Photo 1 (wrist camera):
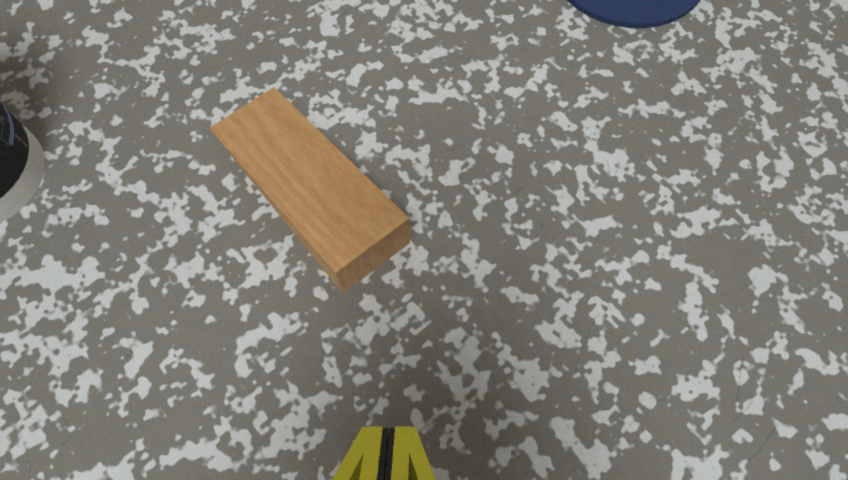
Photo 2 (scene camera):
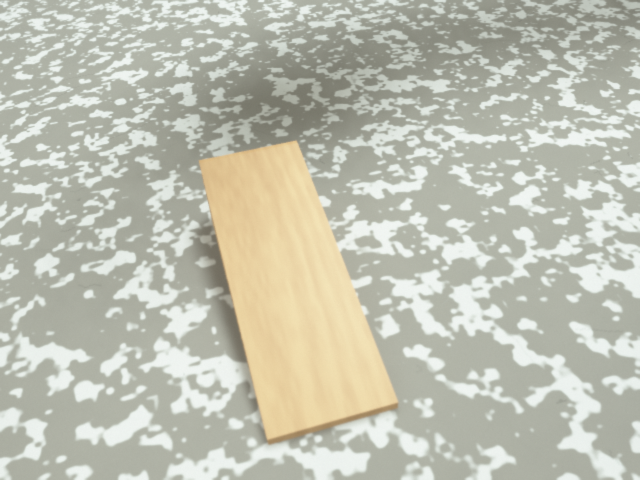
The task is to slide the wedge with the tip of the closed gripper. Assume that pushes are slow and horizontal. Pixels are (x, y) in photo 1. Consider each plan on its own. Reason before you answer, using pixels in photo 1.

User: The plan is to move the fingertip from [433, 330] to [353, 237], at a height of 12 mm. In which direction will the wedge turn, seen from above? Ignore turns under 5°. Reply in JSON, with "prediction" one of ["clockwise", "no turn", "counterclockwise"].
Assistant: Center of mass: [322, 197]
Looking along the push, its line passes 1 mm left of the center of mass.
That leaves almost no lever to turn it.
Answer: {"prediction": "no turn"}

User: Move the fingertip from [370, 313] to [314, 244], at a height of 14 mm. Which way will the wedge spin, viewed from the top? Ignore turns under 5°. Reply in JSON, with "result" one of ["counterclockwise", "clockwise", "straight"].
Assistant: Center of mass: [322, 197]
Looking along the push, its line passes 18 mm left of the center of mass.
Pushing on the left turns it clockwise.
Answer: {"result": "clockwise"}

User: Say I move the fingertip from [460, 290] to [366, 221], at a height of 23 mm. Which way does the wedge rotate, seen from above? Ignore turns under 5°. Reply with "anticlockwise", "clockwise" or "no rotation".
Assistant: Center of mass: [322, 197]
The line of the push goes through the center of mass.
That leaves almost no lever to turn it.
Answer: no rotation
